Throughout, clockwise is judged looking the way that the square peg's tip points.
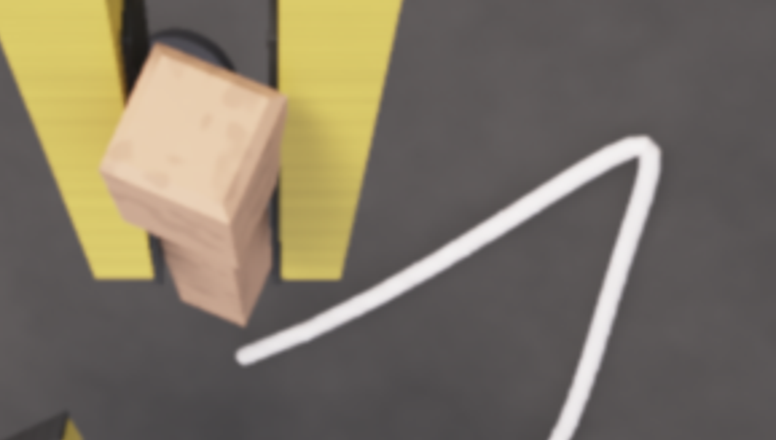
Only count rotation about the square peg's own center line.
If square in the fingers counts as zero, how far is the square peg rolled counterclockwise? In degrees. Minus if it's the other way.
-23
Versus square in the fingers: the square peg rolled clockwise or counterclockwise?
clockwise
